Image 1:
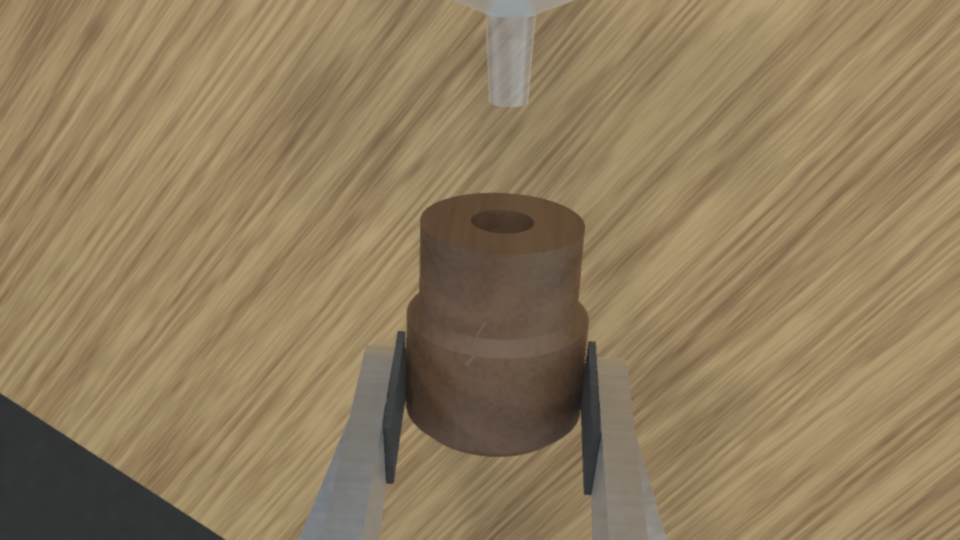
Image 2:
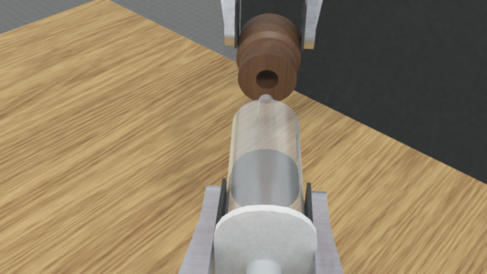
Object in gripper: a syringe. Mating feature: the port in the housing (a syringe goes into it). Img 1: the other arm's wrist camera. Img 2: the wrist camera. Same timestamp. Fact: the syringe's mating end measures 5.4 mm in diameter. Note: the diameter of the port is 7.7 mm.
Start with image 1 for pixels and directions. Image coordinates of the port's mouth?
[502, 221]
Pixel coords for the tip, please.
[508, 102]
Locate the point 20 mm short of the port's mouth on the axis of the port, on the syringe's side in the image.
[511, 55]
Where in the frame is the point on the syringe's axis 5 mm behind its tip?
[509, 57]
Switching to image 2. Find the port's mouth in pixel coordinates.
[267, 79]
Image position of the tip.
[265, 100]
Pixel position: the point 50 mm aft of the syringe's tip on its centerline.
[264, 224]
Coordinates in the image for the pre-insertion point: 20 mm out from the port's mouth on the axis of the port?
[265, 115]
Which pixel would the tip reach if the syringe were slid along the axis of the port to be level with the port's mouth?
[267, 72]
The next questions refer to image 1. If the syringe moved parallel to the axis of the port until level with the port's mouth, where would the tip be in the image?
[501, 229]
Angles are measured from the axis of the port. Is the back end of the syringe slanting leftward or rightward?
It slants leftward.
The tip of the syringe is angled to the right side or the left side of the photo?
It is angled to the right side.
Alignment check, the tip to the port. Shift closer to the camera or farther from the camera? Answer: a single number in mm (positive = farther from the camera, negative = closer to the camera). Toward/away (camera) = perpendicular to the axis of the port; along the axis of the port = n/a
2.7
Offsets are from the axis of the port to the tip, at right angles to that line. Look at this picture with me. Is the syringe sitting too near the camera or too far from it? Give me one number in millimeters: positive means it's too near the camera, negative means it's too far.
+2.7 mm
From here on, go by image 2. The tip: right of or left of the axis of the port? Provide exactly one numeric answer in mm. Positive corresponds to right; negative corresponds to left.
0.0
